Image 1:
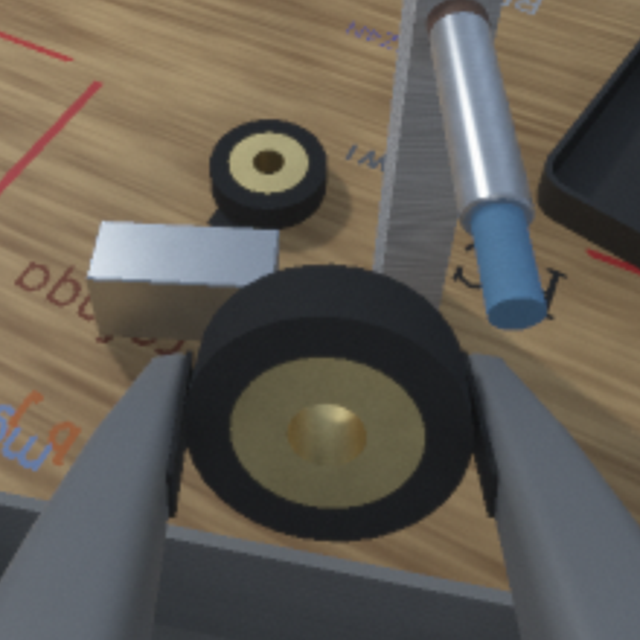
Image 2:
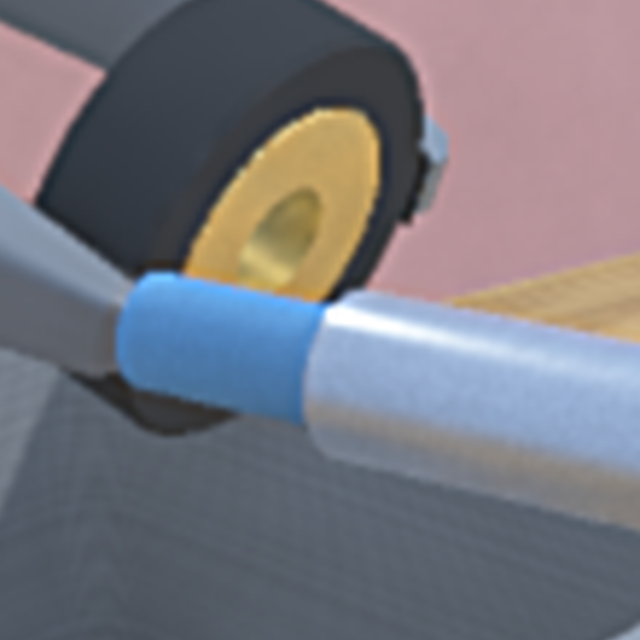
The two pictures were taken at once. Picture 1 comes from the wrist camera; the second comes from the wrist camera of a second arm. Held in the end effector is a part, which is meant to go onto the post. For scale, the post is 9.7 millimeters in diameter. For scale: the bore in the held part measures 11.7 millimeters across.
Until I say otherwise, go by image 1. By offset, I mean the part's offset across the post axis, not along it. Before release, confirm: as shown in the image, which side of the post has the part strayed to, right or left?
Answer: Left
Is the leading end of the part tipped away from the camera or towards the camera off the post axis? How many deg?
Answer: Away, 20.2°
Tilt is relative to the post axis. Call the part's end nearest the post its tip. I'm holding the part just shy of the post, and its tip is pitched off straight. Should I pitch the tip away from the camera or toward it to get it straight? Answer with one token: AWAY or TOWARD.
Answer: TOWARD
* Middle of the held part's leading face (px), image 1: [330, 373]
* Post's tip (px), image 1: [516, 314]
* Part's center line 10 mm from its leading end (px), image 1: [327, 420]
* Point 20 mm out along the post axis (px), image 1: [541, 435]
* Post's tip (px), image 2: [152, 330]
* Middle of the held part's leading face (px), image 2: [279, 244]
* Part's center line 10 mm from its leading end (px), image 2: [200, 192]
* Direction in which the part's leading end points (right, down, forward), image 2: [0.71, 0.50, -0.50]
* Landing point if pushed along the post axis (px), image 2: [357, 259]
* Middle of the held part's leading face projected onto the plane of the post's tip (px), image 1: [329, 325]
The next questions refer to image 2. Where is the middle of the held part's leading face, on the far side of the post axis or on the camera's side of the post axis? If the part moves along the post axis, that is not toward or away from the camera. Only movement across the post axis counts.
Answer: Far side
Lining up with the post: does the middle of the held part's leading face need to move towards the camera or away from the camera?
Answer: Towards
